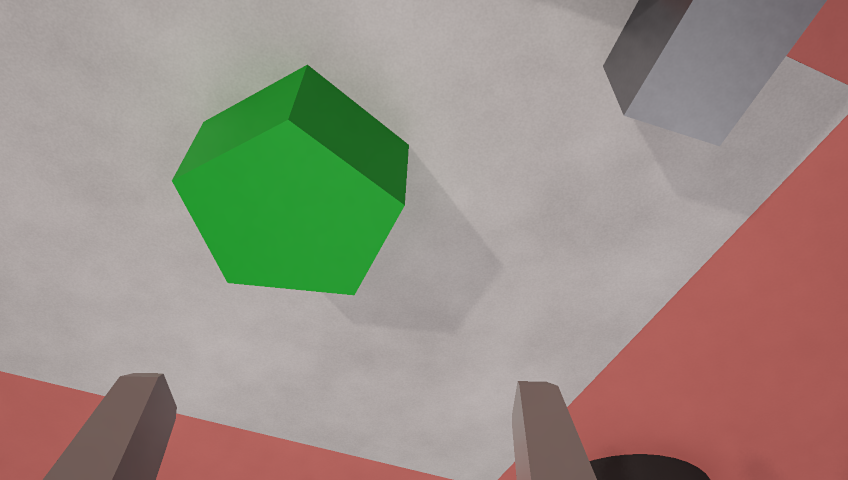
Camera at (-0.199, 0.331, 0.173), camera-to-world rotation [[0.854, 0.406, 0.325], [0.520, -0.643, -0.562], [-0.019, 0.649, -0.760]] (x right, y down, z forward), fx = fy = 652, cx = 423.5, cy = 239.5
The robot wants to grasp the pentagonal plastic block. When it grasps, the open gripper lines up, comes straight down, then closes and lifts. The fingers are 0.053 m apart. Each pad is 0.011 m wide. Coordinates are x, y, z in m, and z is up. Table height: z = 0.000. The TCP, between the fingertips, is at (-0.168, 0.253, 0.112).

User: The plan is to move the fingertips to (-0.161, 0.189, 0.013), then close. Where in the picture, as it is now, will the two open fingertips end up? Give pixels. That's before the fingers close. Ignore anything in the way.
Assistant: (228, 248) and (389, 251)

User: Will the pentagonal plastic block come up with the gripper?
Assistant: Yes.

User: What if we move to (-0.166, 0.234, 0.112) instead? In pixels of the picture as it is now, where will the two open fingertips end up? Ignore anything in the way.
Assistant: (146, 451) and (455, 458)

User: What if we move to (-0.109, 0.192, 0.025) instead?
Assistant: (366, 328) and (523, 331)
